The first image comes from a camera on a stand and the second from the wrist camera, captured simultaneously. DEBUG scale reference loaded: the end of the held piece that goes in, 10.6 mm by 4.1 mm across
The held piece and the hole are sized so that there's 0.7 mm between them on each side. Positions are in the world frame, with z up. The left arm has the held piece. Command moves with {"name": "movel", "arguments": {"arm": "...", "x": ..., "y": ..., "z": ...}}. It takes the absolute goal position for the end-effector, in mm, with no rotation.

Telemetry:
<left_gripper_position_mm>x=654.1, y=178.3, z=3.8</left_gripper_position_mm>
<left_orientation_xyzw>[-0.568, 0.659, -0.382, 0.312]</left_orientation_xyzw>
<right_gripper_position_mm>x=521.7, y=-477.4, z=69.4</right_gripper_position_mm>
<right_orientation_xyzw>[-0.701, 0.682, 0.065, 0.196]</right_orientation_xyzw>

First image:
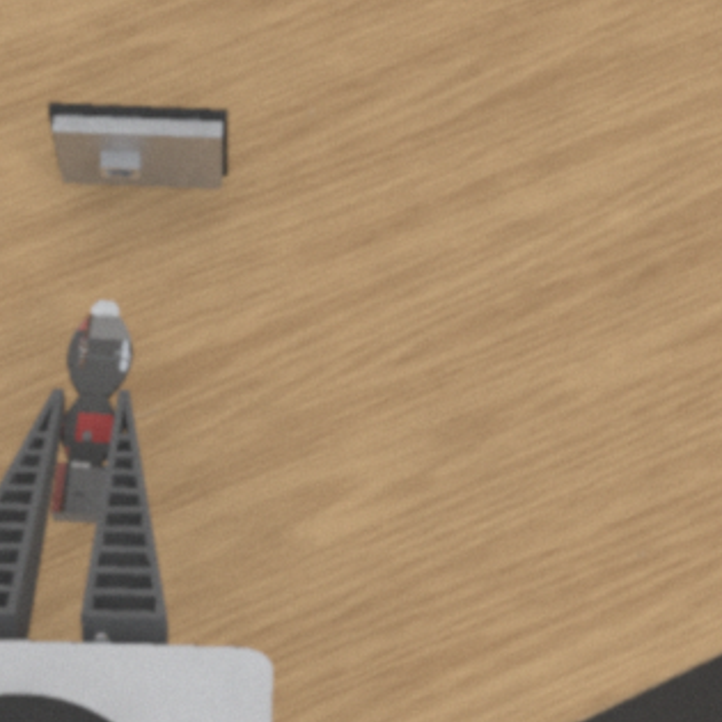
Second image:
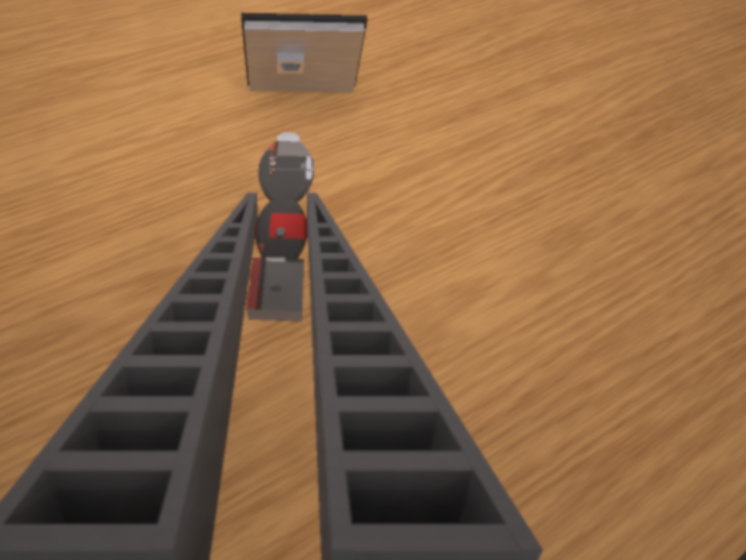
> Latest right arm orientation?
[-0.701, 0.682, 0.065, 0.196]
